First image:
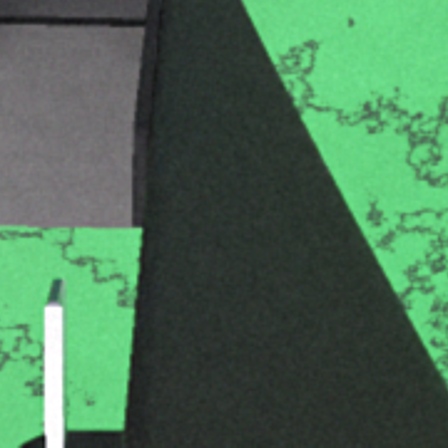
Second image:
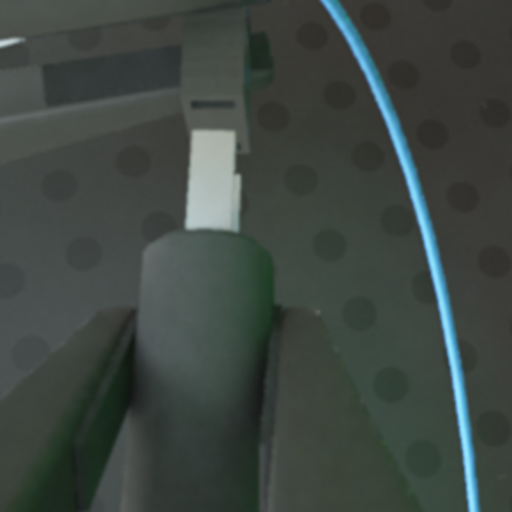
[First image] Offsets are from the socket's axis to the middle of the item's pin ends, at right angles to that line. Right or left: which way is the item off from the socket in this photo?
It's off to the right.

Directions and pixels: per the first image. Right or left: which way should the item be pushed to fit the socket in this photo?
It should be pushed to the left.

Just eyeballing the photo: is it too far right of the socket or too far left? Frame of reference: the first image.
It's too far right.
